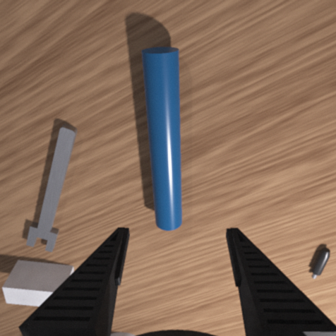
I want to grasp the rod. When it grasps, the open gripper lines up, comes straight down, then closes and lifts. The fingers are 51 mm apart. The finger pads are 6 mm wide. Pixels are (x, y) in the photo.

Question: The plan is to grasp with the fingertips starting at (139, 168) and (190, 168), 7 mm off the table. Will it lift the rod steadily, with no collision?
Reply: Yes.
